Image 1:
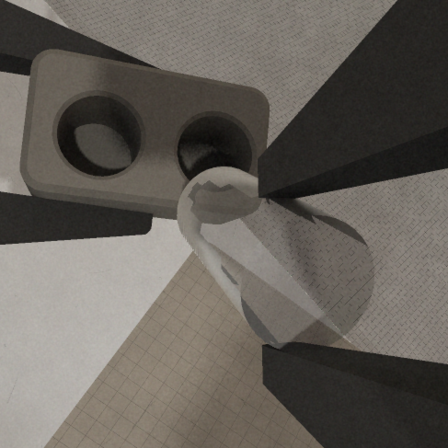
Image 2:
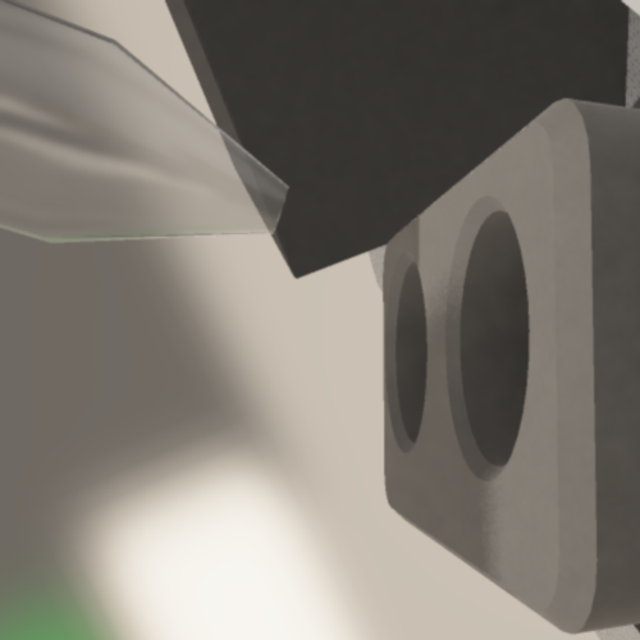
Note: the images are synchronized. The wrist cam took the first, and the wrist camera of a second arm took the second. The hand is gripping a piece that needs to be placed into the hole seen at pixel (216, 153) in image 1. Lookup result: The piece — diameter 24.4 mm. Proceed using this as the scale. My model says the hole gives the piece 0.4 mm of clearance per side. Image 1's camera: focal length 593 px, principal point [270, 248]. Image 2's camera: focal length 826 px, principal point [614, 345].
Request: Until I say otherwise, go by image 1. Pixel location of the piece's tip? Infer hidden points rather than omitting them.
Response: [205, 197]
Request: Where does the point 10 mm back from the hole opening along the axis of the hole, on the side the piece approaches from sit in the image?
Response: [223, 146]
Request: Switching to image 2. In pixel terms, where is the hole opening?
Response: [403, 352]
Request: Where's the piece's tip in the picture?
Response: [281, 210]
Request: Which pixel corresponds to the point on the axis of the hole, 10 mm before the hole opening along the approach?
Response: [328, 352]
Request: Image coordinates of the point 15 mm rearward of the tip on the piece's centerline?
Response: [150, 165]
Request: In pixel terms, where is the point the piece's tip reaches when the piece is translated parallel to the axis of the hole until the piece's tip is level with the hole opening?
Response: [411, 219]
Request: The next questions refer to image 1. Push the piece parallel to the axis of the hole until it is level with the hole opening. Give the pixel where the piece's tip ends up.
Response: [194, 204]
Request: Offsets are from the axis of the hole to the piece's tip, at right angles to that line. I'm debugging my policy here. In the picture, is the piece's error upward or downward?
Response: Downward
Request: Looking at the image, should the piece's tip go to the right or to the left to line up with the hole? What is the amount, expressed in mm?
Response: 7.1 mm right
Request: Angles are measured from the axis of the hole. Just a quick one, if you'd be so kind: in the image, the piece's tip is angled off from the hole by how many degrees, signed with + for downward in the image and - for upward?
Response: -17°
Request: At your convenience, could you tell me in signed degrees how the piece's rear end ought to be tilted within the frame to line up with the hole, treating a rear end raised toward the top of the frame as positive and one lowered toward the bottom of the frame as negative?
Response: +17°
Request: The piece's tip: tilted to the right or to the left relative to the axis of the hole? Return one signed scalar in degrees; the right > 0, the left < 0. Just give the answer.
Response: -1
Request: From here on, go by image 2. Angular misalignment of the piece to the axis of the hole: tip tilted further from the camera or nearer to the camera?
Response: nearer
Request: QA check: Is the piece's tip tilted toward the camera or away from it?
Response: The tip is tilted 4° toward the camera.
